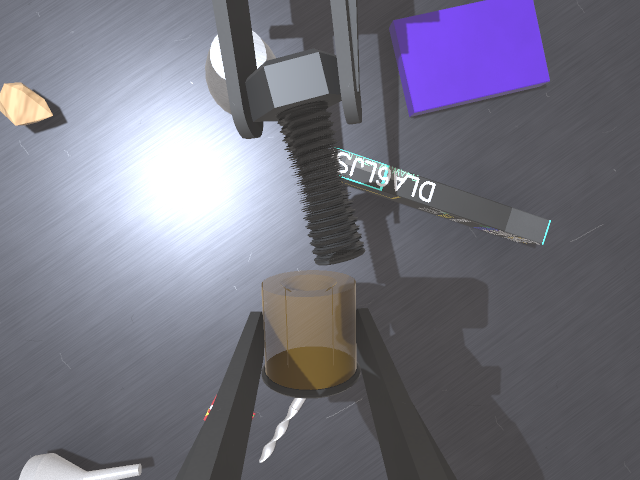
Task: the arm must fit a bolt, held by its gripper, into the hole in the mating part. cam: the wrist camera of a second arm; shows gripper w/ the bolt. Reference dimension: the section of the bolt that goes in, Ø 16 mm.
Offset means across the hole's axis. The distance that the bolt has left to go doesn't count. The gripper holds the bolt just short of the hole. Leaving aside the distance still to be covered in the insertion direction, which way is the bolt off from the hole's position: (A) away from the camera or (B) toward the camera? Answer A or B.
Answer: B
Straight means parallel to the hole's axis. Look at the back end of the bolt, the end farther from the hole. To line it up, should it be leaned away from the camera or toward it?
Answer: Toward it
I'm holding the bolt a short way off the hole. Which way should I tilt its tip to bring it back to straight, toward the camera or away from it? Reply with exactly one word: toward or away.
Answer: away
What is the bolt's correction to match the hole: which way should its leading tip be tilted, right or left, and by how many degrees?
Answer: Left, 13 degrees
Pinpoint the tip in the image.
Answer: (340, 257)
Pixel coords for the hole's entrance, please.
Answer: (308, 282)
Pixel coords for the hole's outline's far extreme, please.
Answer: (309, 275)
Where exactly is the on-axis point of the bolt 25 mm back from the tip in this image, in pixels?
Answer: (319, 175)
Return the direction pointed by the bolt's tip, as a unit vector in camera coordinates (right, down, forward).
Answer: [0.25, 0.96, 0.13]
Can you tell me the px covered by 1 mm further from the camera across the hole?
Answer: 0.8
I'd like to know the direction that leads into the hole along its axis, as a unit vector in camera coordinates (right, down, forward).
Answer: [0.02, 0.98, 0.19]
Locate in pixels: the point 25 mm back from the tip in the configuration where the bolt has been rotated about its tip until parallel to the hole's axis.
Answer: (339, 172)
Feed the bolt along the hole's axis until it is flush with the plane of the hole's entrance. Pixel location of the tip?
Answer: (341, 302)
